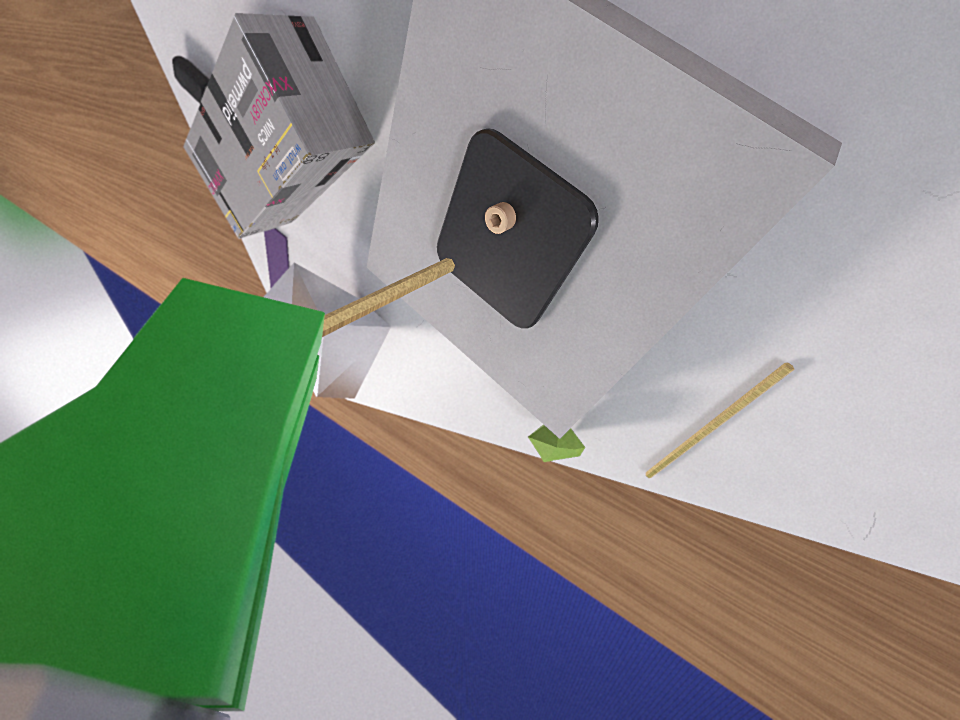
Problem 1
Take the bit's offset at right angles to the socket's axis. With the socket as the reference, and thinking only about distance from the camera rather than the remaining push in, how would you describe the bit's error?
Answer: Closer to the camera than the target
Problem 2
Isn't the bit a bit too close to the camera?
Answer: Yes
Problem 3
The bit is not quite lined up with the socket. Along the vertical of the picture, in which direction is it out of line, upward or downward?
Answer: Downward
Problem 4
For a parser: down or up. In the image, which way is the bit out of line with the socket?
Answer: down
